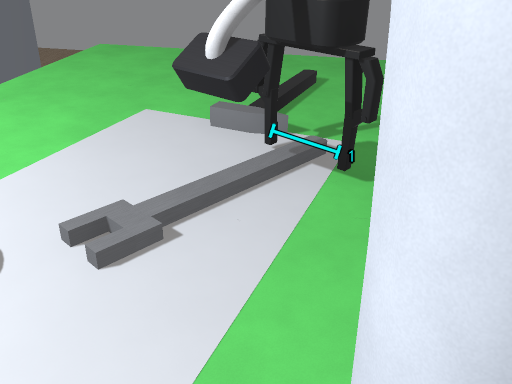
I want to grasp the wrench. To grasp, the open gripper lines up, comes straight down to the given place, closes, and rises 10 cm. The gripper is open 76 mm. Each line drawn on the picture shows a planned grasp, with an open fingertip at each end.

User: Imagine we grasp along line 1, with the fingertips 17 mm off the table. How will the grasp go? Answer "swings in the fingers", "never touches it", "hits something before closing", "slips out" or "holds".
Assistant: never touches it
